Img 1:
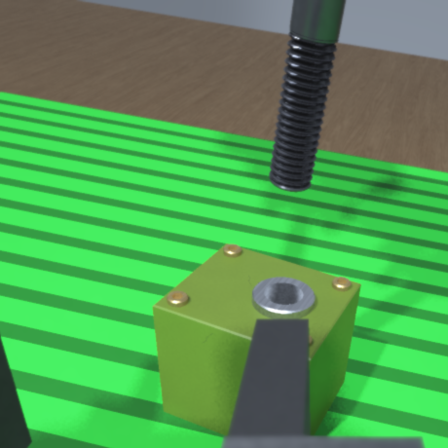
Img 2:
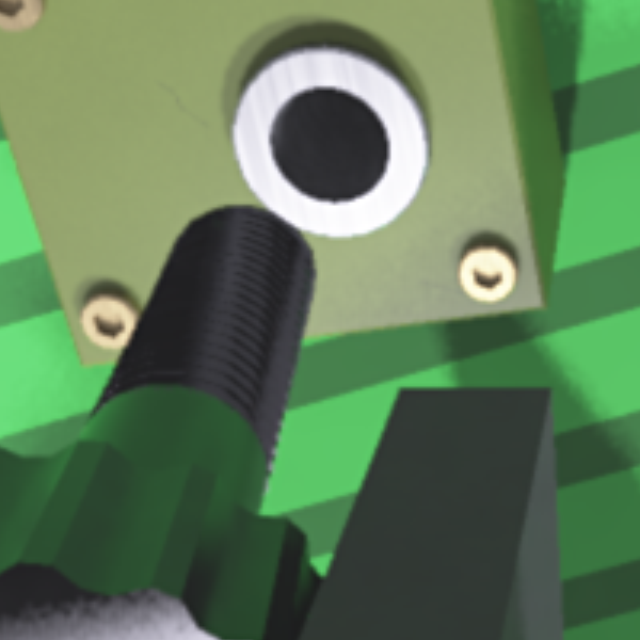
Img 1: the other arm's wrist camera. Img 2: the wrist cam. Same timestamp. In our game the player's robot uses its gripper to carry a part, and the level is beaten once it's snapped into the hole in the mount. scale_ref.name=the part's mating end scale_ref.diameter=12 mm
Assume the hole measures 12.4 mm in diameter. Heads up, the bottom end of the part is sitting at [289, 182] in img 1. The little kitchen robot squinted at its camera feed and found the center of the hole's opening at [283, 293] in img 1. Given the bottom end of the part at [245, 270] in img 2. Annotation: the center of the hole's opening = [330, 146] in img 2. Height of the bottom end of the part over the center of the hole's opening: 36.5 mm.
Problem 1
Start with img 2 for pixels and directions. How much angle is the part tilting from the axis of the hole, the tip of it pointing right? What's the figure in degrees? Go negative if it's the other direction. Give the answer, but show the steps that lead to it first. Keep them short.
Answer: Tip at [245, 270]
50 mm back along its center line: [134, 573]
If it were straight, that would be at [48, 583]
The difference has a component of 86.0 px right
At about 18.12 px/mm, that's 86.0 / 18.12 = 4.7 mm
Its rear end leans asin(4.7 / 50) = 5° that way, so its tip points left
Final answer: -5
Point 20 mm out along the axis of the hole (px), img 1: [287, 236]
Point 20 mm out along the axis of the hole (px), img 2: [292, 207]
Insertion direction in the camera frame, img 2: [-0.03, -0.46, 0.89]
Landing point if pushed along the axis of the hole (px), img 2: [323, 146]
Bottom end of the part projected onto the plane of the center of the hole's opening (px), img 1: [281, 292]
